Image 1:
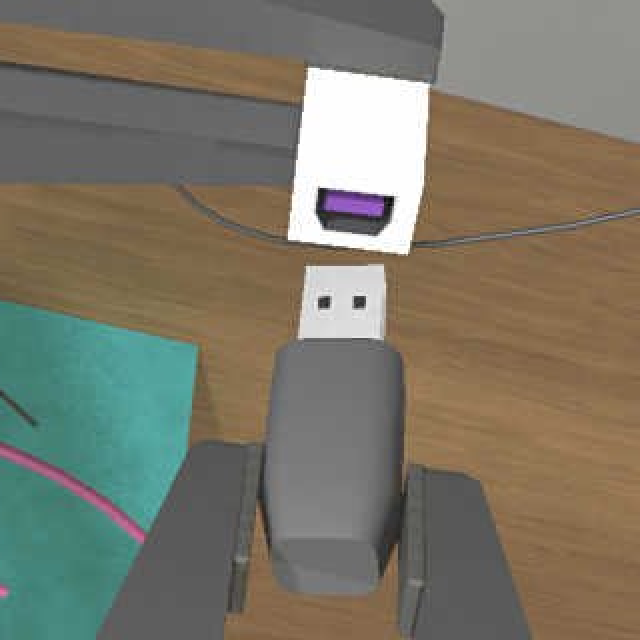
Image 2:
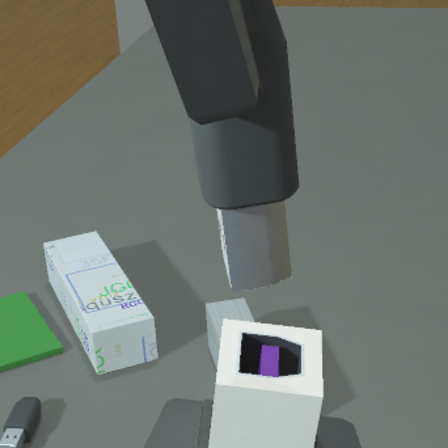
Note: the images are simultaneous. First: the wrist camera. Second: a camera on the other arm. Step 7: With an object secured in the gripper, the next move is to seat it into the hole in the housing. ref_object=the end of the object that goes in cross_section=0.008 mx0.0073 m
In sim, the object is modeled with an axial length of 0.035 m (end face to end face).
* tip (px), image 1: (348, 289)
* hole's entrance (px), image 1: (353, 212)
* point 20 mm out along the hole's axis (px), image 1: (339, 366)
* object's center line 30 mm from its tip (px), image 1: (328, 520)
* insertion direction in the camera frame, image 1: [0.13, -0.77, 0.62]
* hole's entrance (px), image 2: (270, 356)
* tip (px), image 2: (257, 270)
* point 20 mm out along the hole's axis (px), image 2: (291, 219)
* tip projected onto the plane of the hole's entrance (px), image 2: (246, 352)
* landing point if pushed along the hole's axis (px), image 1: (356, 196)

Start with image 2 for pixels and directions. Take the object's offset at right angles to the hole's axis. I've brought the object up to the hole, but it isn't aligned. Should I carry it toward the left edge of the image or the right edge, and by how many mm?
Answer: The right edge, 3.0 mm

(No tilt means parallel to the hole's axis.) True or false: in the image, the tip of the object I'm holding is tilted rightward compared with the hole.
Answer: True

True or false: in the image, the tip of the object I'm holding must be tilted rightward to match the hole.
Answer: False

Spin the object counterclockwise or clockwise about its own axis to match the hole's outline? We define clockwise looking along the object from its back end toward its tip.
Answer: clockwise

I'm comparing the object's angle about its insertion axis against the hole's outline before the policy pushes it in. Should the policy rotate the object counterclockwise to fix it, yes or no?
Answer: No.

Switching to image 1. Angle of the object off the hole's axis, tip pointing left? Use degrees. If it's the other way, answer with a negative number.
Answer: 0.3
